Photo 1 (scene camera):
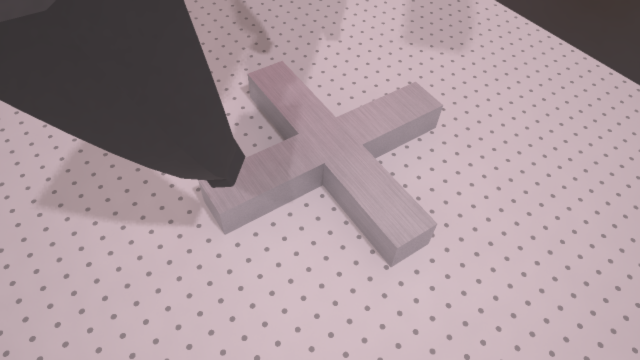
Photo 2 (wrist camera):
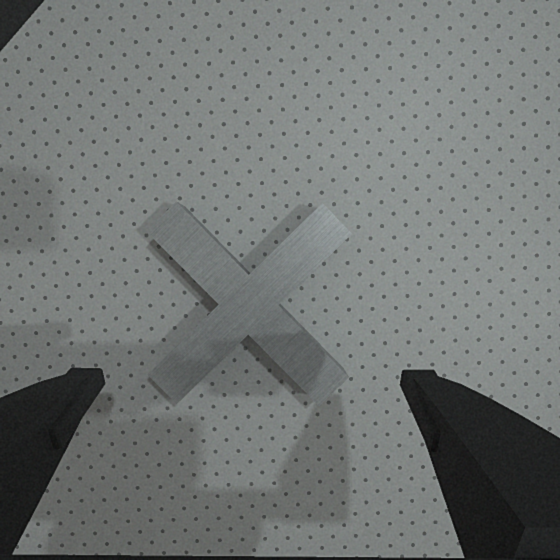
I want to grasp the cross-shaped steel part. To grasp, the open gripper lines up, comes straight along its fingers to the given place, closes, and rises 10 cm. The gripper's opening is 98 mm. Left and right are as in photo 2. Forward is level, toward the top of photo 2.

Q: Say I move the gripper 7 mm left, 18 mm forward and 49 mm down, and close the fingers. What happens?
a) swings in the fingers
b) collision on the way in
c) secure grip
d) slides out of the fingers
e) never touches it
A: c
